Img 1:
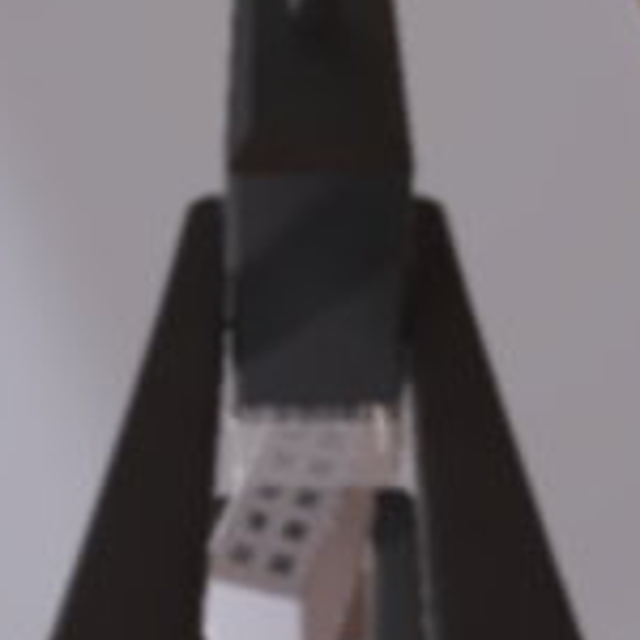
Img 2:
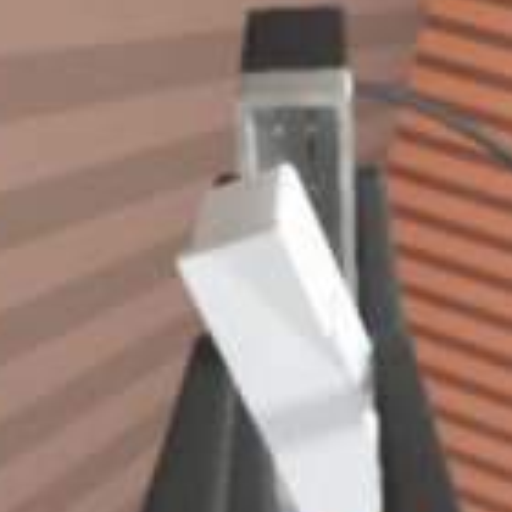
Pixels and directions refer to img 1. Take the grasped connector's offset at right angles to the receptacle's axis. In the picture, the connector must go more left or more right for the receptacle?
More right

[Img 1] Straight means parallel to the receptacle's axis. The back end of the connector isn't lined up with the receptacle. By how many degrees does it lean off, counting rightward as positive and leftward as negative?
+2°

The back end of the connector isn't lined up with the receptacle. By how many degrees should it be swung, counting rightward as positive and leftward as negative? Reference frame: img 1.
-2°

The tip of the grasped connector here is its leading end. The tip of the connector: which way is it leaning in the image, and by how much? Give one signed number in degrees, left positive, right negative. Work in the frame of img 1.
2°
